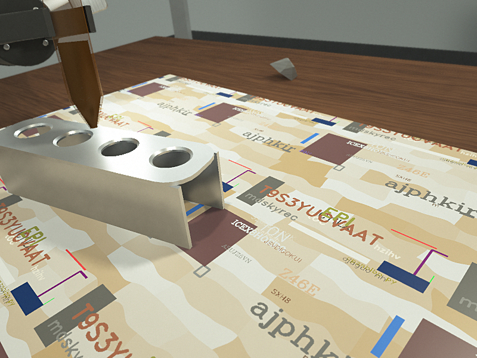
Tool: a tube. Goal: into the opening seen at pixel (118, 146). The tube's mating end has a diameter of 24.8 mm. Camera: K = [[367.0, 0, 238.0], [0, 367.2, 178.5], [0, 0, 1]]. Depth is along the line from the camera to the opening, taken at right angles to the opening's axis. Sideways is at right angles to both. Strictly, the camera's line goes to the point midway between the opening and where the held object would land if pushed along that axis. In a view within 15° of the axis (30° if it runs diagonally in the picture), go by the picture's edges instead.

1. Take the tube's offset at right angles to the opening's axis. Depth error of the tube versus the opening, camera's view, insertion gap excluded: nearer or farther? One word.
farther
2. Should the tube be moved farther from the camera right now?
No
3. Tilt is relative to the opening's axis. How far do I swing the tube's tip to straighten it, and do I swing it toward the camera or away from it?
8.1°, away from the camera
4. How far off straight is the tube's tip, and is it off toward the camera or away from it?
8.1°, toward the camera
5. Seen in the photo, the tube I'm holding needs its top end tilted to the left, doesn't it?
Yes
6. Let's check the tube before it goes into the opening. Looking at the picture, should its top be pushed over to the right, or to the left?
Left
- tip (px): (93, 127)
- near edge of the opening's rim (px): (121, 153)
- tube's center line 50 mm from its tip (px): (77, 61)
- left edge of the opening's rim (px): (100, 150)
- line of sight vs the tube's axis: 77.2°
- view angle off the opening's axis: 65.7°
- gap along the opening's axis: 4 mm
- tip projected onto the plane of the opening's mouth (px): (95, 132)
